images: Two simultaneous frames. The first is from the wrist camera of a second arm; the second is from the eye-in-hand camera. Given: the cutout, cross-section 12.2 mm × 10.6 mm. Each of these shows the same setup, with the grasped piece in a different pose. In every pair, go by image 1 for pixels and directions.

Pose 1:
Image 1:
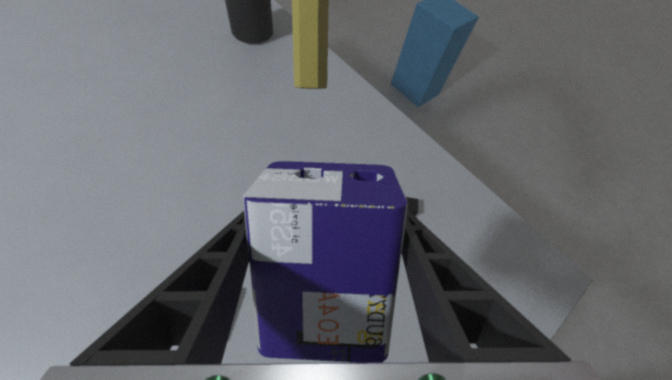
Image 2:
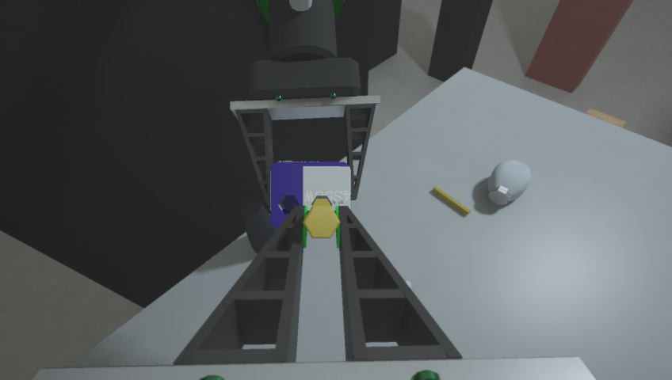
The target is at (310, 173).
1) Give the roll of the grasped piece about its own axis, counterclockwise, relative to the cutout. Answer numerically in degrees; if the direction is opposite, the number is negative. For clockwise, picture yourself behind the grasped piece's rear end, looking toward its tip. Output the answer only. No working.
0
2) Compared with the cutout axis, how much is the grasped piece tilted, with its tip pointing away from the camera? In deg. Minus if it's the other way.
0
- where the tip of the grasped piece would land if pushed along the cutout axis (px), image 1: (310, 173)

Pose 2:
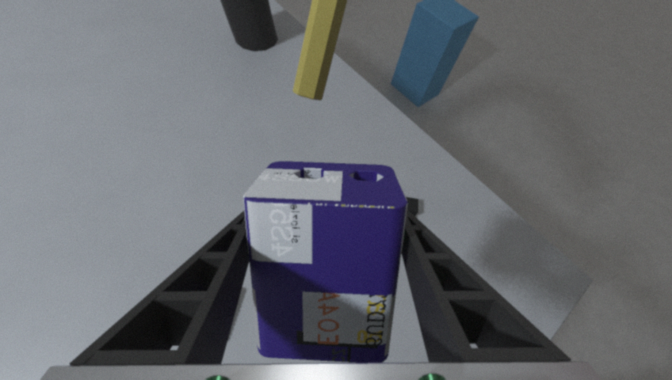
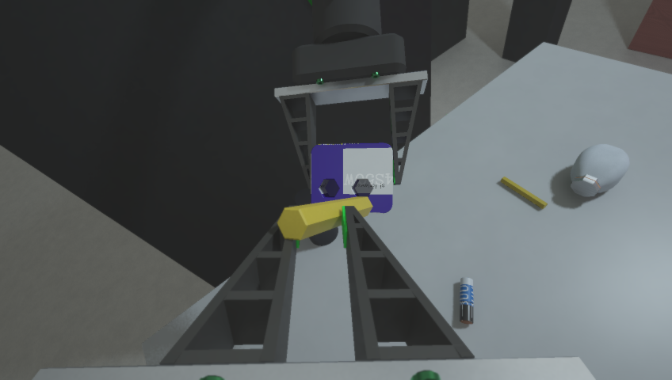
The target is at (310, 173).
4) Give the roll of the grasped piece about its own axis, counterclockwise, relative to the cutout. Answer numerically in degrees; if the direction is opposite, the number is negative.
0
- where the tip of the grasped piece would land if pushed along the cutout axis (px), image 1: (307, 165)

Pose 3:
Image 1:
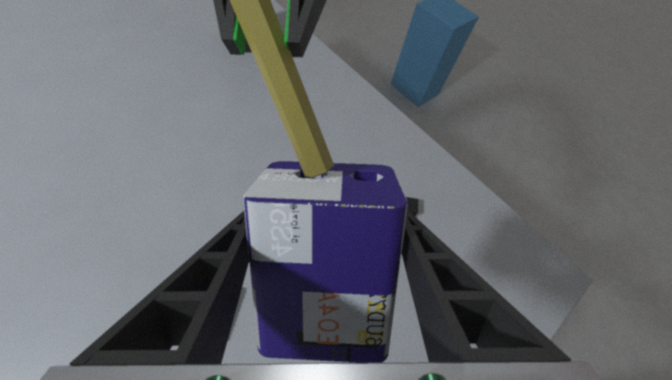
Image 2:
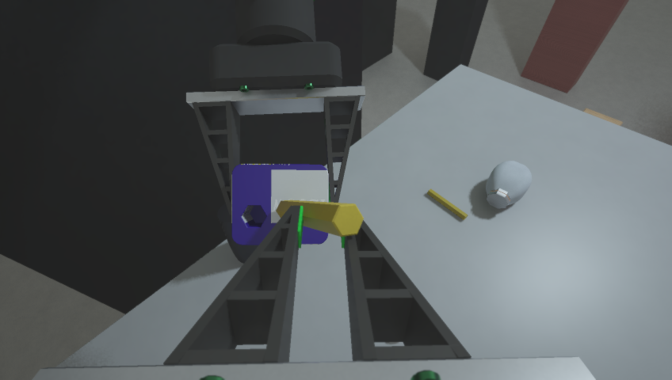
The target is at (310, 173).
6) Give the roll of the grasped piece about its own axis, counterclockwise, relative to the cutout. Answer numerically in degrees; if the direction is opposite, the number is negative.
+3
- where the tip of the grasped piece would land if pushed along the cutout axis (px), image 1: (320, 176)
